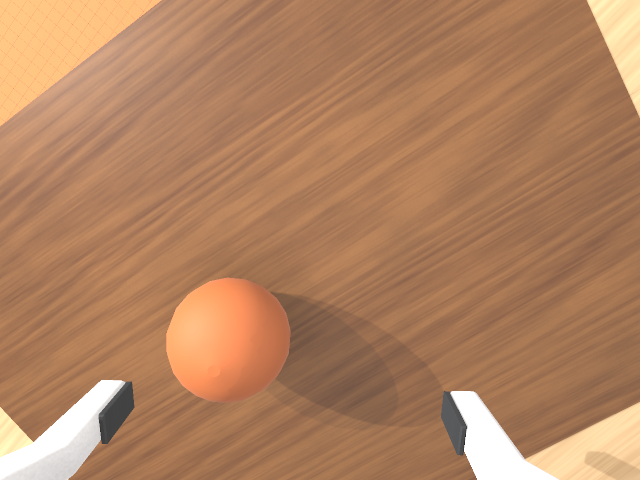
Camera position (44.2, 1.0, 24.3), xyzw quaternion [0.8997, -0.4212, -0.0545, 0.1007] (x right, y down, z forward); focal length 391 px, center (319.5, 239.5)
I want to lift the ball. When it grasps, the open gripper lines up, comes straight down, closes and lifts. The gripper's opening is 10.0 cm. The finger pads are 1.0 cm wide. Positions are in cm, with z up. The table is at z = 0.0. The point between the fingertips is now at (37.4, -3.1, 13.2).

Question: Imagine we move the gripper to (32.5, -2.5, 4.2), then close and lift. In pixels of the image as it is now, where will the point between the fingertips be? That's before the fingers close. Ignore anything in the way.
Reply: (240, 353)

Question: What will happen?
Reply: It's held firmly, and lifts cleanly.
